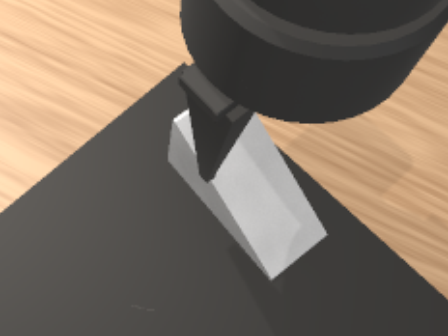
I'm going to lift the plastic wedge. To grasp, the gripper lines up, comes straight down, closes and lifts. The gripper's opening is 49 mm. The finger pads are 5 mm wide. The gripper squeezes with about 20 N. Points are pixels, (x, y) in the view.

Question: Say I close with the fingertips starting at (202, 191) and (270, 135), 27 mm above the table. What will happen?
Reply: It's held firmly, and lifts cleanly.
